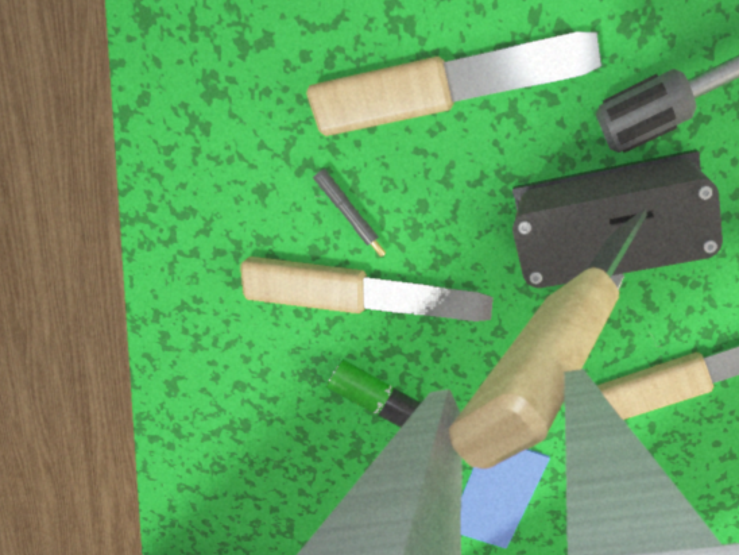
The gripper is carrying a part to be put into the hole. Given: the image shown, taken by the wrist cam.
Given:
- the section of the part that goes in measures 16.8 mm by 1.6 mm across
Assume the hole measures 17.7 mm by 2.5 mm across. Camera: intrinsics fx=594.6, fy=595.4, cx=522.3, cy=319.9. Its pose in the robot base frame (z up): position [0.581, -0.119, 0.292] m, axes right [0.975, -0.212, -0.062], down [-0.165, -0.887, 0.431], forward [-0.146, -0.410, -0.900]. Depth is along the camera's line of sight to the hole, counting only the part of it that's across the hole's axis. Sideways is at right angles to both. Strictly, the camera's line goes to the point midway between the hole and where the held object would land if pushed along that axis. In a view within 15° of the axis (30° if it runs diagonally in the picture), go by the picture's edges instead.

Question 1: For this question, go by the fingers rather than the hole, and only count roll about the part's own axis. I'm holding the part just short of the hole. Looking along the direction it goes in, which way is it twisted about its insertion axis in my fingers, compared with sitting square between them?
Counterclockwise

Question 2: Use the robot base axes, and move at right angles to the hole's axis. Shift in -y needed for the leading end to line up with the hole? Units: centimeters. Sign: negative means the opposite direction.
0.6

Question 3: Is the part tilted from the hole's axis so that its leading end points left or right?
right

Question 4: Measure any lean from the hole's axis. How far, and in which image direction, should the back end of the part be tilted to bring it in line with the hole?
17° to the right

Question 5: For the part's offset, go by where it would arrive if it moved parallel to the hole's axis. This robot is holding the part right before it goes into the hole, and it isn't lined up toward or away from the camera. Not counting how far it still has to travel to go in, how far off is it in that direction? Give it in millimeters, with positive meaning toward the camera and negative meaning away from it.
+6 mm

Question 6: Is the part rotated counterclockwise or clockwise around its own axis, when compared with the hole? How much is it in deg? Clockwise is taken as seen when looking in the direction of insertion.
30° counterclockwise

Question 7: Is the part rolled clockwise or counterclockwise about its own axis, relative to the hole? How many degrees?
30° counterclockwise

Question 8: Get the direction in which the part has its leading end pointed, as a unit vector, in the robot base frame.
[0.30, 0.00, -0.95]

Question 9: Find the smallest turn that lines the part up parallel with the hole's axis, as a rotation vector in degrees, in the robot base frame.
[0, 18, 0]

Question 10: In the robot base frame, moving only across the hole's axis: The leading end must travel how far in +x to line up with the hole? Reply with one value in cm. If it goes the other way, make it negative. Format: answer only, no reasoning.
0.1

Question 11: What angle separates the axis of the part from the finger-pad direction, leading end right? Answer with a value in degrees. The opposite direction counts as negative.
18

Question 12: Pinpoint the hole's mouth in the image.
[631, 218]

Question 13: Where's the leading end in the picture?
[631, 219]

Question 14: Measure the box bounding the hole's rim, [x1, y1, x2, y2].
[609, 211, 652, 225]

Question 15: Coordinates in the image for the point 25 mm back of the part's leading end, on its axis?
[616, 243]

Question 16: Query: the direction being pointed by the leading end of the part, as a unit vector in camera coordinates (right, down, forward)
[0.35, -0.46, 0.82]

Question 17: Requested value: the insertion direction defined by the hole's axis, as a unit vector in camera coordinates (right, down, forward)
[0.06, -0.43, 0.90]

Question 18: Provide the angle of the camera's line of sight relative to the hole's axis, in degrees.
17

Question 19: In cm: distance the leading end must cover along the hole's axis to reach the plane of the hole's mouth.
2.3 cm

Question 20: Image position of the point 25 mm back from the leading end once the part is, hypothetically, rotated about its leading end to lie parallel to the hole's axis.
[639, 240]

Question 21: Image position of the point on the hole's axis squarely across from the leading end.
[637, 234]

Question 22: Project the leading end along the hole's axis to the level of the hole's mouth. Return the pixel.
[625, 204]
